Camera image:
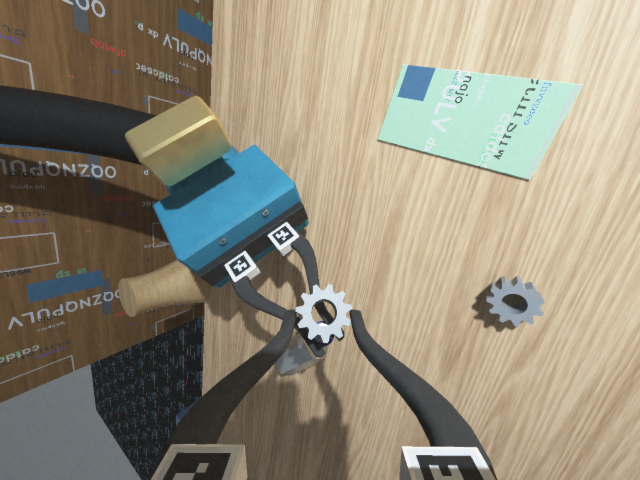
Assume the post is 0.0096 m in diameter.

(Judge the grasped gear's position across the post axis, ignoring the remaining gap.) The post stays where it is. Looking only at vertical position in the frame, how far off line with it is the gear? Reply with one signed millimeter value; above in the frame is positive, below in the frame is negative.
+9.6 mm

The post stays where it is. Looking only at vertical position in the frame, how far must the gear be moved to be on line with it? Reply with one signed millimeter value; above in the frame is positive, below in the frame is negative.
-9.6 mm

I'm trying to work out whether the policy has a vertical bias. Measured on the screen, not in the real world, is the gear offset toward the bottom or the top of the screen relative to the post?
Top
